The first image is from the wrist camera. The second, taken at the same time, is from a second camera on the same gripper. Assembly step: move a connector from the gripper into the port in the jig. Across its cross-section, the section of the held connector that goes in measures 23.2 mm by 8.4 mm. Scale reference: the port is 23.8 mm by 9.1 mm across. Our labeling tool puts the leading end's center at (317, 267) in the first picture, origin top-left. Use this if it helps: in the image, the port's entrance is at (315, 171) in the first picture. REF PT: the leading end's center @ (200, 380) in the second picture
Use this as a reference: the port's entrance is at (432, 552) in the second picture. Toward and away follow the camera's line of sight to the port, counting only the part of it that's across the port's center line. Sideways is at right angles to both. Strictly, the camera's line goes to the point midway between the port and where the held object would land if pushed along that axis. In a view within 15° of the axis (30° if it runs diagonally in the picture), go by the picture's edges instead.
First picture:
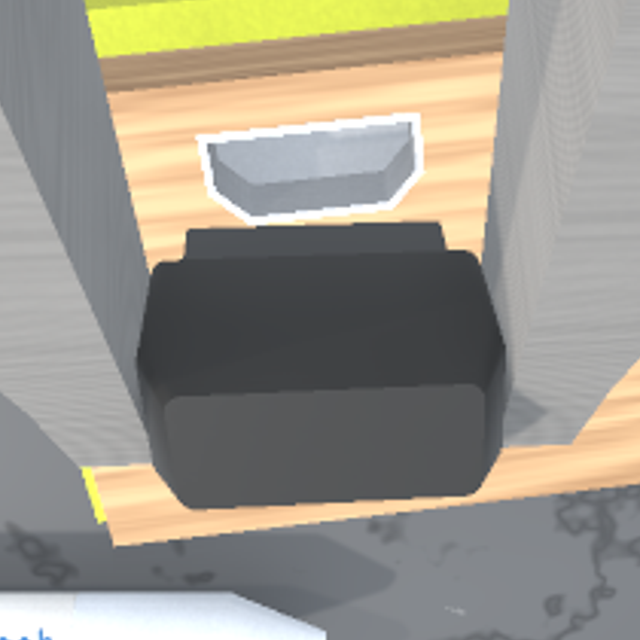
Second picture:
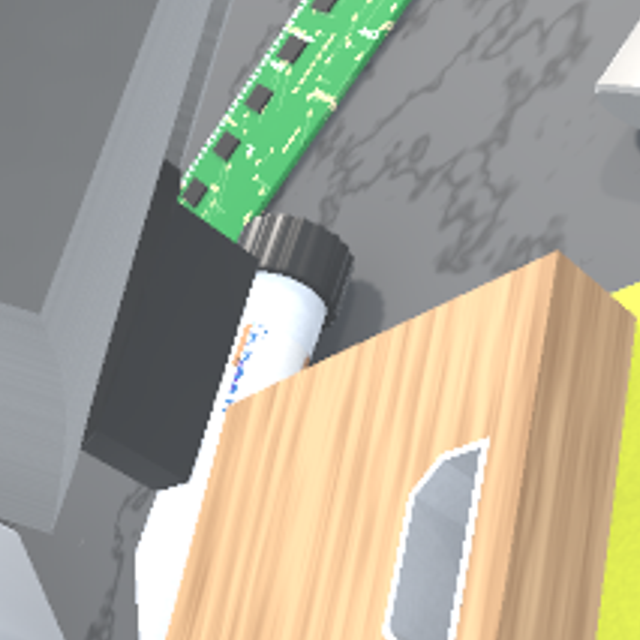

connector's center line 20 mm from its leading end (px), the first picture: (323, 367)
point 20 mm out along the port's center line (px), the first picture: (319, 239)
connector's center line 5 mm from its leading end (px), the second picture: (157, 353)
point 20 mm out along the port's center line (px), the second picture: (297, 468)
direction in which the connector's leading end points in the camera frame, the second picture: [0.78, 0.41, 0.48]
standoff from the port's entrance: 35.6 mm
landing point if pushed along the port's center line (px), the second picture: (459, 544)
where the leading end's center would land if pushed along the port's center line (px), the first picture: (309, 139)
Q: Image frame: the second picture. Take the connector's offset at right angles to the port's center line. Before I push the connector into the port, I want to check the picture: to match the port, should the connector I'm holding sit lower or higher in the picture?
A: lower
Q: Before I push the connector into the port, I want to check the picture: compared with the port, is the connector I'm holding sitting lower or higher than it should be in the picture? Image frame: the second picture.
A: higher
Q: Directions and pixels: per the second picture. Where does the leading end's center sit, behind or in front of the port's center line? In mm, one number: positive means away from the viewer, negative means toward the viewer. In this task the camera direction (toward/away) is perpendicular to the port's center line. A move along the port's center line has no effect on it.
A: -3.0
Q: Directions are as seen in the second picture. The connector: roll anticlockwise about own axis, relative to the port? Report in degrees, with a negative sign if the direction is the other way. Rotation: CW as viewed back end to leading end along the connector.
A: -5
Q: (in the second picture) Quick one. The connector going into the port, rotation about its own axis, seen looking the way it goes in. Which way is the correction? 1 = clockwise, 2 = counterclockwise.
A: 2
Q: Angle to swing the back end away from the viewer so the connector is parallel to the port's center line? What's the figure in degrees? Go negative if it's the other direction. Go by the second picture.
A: 0
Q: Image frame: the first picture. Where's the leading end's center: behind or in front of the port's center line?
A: in front
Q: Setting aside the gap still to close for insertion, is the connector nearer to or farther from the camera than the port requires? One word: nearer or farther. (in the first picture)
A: nearer
